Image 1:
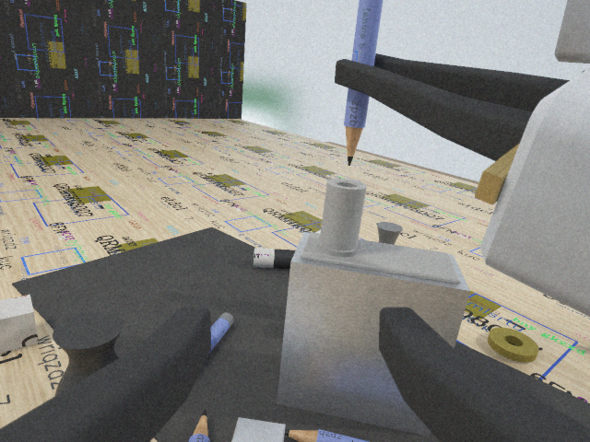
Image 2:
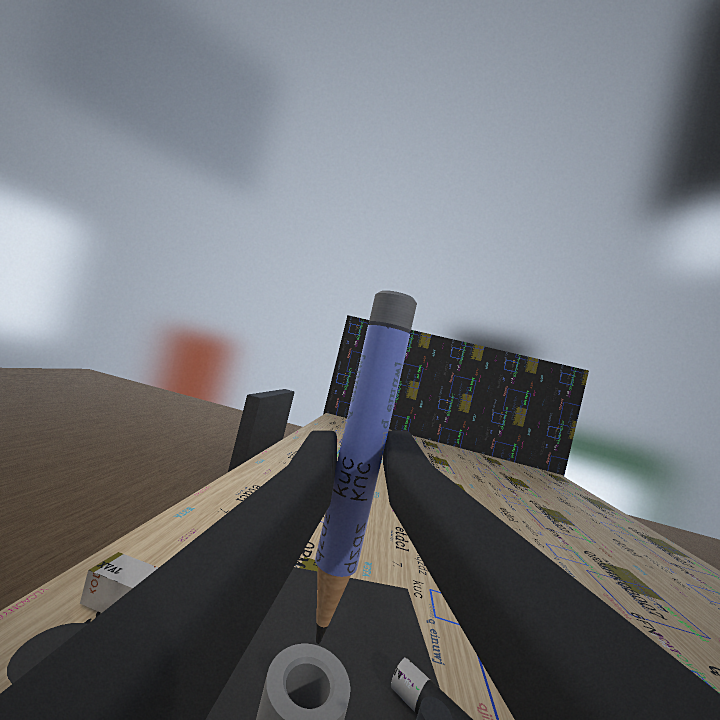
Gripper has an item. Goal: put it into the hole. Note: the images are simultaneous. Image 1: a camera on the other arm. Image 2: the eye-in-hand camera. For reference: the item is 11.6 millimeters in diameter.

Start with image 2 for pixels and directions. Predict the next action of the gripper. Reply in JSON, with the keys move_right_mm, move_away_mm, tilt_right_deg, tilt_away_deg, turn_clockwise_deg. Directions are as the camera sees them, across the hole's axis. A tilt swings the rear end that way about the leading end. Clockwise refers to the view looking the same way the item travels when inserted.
{"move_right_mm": 0.1, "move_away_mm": -0.1, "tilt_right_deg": 1, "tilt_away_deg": 0, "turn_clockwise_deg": 0}
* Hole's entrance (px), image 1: (346, 183)
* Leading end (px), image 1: (349, 165)
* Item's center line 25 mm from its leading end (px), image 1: (355, 119)
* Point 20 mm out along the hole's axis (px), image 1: (351, 148)
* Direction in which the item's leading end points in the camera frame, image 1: [-0.08, 0.93, 0.36]
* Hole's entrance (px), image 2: (309, 680)
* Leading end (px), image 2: (318, 641)
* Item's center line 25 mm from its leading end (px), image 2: (339, 549)
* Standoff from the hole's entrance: 0.0105 m
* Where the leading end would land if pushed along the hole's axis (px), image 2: (308, 680)
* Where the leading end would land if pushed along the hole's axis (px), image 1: (346, 183)
